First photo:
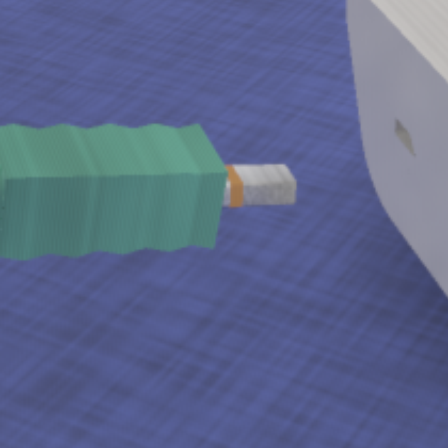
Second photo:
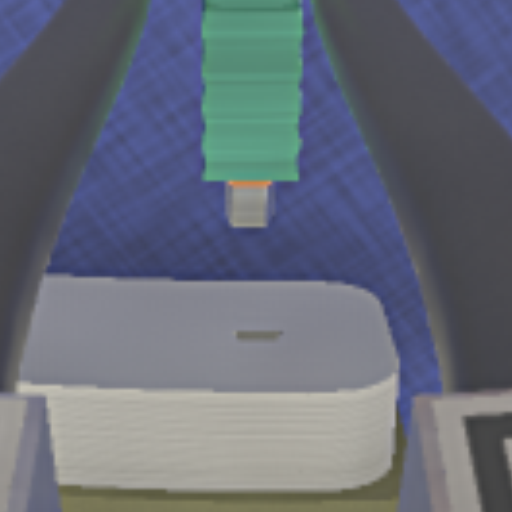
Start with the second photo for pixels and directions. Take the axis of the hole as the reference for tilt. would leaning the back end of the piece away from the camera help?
yes

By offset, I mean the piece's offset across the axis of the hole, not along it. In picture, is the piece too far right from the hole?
No
